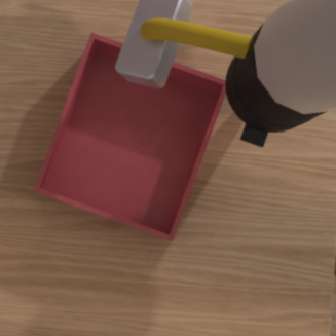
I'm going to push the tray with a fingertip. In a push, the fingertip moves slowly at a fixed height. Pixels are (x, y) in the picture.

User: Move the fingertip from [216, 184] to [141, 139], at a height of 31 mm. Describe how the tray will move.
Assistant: It slides along with almost no turn.
